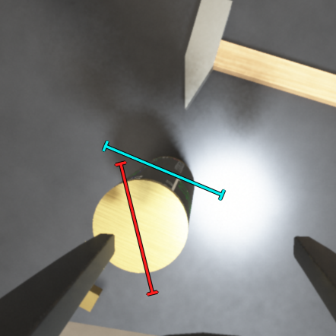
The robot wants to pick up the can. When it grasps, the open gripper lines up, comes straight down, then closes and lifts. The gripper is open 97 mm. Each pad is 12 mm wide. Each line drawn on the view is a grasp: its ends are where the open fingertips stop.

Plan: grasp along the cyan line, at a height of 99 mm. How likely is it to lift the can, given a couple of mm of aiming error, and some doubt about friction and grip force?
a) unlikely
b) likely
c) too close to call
a
